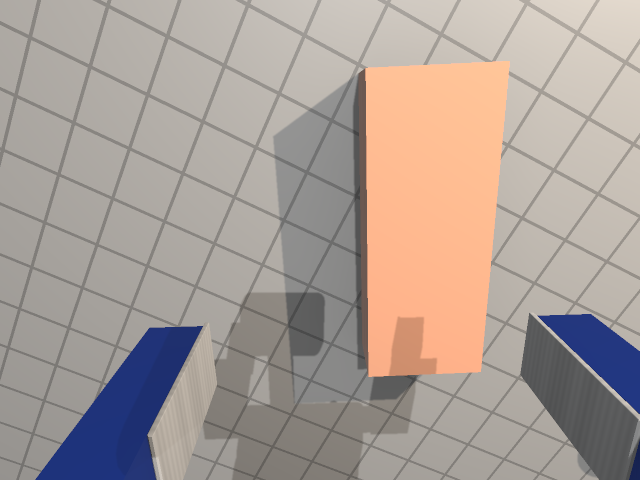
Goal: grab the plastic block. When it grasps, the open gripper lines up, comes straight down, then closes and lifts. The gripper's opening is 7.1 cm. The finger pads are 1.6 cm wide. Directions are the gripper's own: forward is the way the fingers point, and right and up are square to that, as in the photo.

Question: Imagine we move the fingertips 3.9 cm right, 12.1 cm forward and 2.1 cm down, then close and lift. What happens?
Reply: It's held firmly, and lifts cleanly.

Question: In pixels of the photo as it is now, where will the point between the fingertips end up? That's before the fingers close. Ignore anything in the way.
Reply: (415, 250)

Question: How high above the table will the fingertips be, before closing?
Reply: 1.4 cm

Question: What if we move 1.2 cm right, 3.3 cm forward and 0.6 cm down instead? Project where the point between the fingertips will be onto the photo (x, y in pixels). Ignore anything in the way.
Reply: (394, 305)

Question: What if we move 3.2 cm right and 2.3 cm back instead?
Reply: (566, 420)

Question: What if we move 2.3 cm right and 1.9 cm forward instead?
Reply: (444, 307)
